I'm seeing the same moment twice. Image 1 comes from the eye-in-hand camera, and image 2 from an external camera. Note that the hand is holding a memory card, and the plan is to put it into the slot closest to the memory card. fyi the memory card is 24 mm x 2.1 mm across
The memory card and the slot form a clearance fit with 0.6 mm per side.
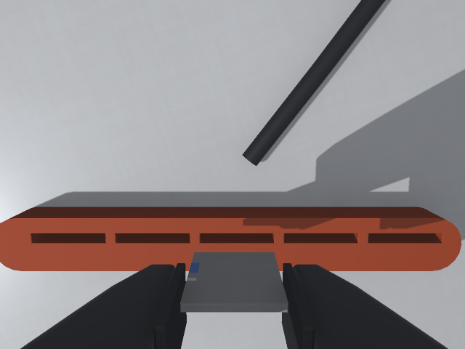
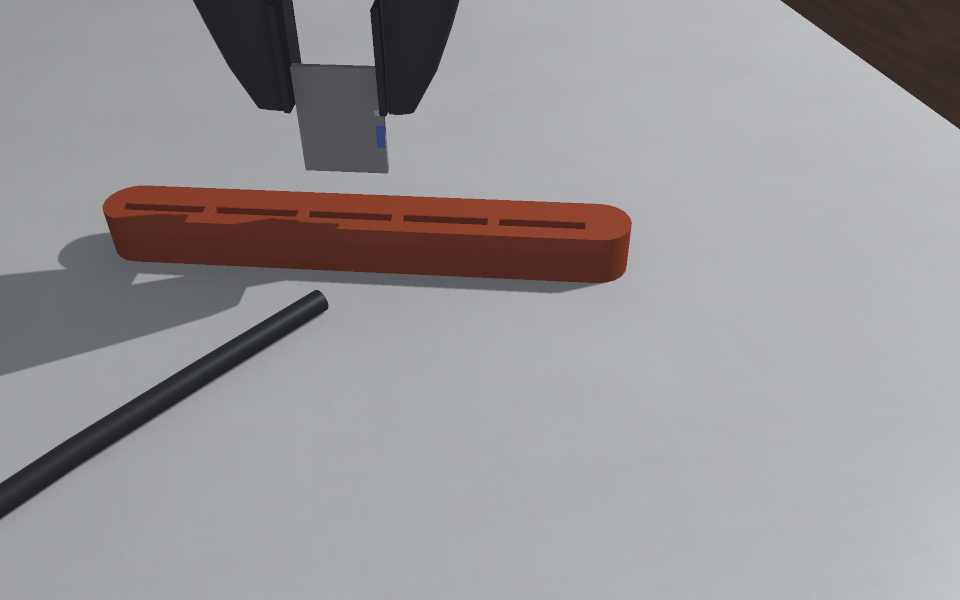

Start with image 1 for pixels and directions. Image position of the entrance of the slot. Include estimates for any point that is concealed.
(237, 238)
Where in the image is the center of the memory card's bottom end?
(234, 255)
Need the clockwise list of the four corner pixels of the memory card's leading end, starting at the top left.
(194, 252), (274, 252), (273, 258), (194, 258)
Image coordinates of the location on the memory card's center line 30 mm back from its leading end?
(234, 303)
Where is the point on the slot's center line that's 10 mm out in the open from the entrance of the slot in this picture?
(237, 248)
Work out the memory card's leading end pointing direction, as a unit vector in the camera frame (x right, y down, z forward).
[0.00, -0.17, 0.99]
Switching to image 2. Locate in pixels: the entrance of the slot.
(349, 215)
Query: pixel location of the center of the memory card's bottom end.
(347, 170)
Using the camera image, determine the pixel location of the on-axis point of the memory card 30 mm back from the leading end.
(336, 73)
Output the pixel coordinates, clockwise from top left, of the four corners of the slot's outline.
(309, 210), (392, 214), (390, 220), (306, 216)
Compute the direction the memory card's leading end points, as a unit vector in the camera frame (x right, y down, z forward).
[0.01, 0.77, 0.64]
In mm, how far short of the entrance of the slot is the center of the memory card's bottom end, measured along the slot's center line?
15.5 mm
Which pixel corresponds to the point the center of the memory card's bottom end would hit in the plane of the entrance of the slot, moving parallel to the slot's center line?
(352, 215)
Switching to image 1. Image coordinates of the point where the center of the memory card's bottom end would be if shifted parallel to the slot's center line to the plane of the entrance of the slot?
(234, 238)
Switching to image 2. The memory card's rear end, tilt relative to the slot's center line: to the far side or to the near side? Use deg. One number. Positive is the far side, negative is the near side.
0
